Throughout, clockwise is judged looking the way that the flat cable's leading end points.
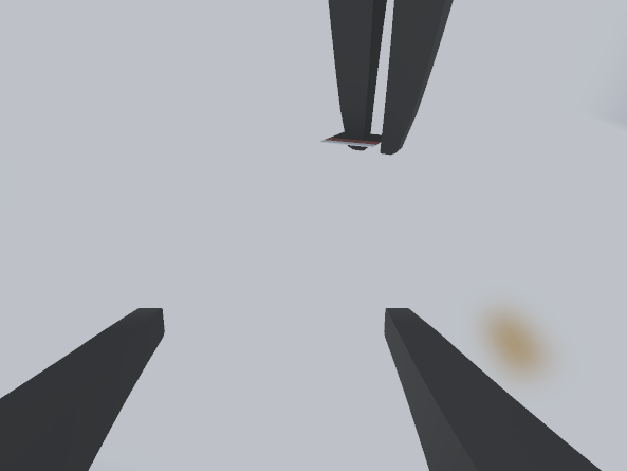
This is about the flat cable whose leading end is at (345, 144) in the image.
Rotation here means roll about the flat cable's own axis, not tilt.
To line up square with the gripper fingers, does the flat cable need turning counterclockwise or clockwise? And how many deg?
counterclockwise, 2.5 degrees
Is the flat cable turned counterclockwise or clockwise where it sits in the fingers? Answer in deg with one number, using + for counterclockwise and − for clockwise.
-2.5
